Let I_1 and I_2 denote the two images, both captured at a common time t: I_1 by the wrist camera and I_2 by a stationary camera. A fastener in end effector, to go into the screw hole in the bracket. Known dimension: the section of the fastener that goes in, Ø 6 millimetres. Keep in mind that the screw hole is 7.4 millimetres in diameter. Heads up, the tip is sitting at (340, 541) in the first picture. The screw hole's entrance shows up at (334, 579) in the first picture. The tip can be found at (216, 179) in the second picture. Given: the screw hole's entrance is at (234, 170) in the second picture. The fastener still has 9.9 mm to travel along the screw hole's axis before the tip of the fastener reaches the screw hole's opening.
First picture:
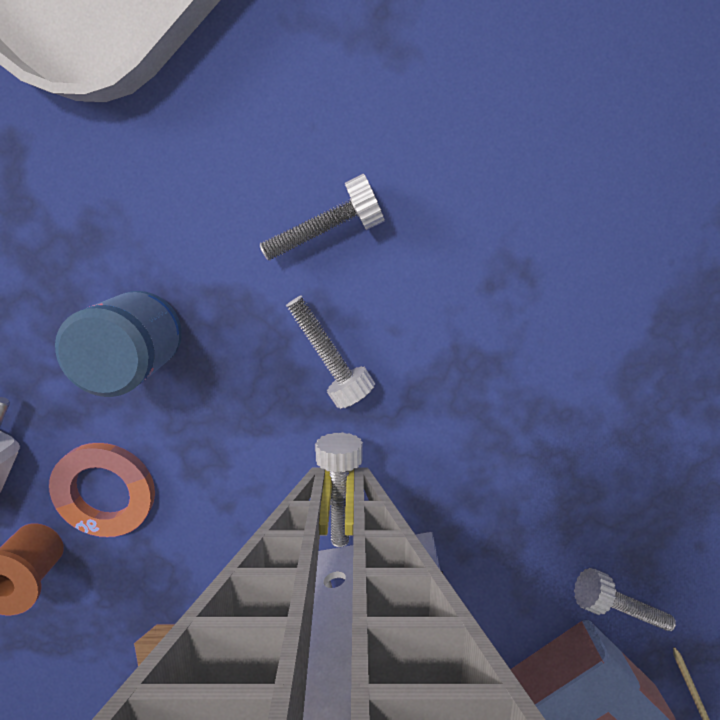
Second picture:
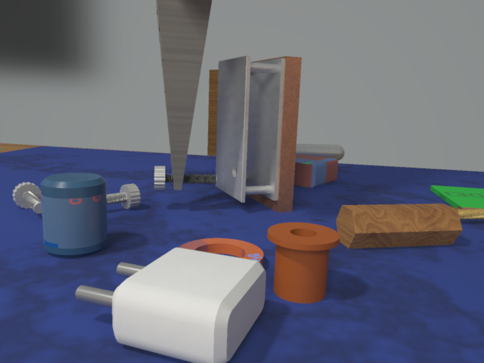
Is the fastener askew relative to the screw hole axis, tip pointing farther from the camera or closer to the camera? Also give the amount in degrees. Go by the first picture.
farther, 3°

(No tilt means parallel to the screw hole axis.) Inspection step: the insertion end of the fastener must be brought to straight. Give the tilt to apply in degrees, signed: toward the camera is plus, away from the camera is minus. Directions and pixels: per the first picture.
3°

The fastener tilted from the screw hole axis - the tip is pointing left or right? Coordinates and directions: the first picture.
left

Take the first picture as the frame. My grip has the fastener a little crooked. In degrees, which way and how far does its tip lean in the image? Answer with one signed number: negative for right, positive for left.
11°

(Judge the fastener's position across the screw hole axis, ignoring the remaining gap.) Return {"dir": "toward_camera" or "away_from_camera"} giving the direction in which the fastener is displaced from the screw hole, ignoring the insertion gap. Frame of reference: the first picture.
{"dir": "away_from_camera"}
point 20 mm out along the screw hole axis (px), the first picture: (320, 527)
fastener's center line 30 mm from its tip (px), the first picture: (339, 459)
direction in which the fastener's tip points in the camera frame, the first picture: [0.00, 0.95, 0.30]
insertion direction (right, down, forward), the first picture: [0.20, 0.94, 0.28]
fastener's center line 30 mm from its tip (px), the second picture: (164, 178)
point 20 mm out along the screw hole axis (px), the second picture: (201, 171)
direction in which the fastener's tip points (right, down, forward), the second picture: [0.98, 0.01, 0.19]
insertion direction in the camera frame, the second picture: [0.92, -0.04, 0.38]
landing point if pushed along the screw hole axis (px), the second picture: (231, 178)
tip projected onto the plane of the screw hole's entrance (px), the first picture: (346, 566)
